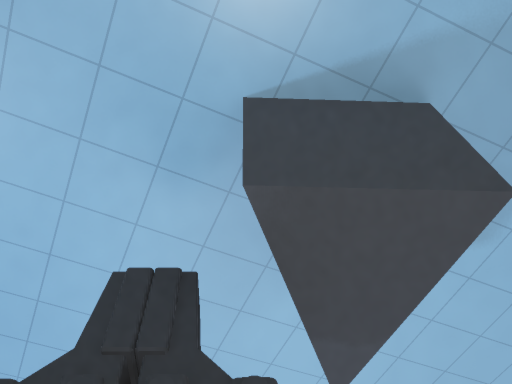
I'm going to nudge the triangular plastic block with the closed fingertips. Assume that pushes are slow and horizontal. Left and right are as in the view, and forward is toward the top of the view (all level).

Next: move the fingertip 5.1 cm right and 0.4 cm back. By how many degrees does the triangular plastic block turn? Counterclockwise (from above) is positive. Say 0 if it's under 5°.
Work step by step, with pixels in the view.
The push goes from [157, 292] to [376, 301].
In the view, it goes mostly right.
The center of mass is at [342, 212]. Projected to the push's height, it's at [349, 236].
The push's line passes below the center of mass.
Pushing right, below the center of mass, turns it counterclockwise.
Answer: 48

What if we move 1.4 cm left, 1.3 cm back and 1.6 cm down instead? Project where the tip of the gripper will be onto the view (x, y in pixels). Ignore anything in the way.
[120, 286]
